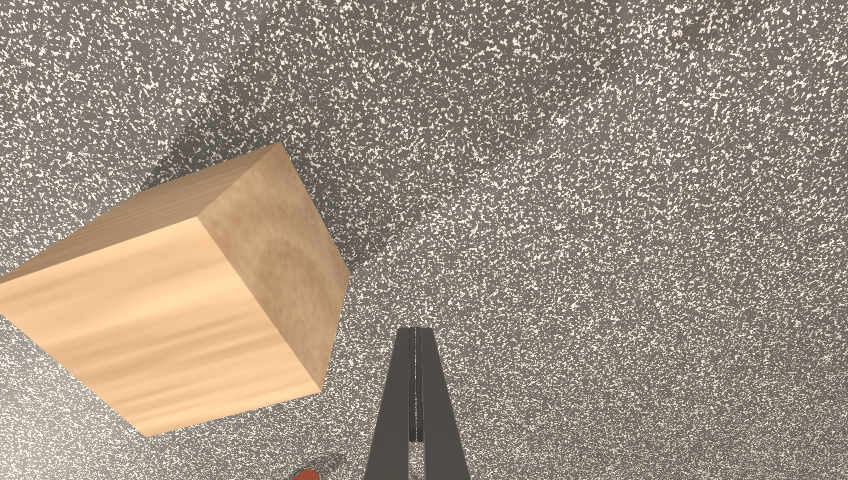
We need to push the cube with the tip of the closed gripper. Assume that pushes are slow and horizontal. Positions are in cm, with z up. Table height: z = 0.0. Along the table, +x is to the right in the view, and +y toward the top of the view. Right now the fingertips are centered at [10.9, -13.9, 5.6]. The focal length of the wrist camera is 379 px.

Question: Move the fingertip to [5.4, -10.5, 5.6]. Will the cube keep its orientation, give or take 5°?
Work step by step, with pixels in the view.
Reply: The push goes from [415, 332] to [201, 239].
In the view, it goes mostly left.
The center of mass is at [217, 280]. Projected to the push's height, it's at [181, 327].
The push's line passes above the center of mass.
Pushing left, above the center of mass, turns it counterclockwise.
Answer: No.
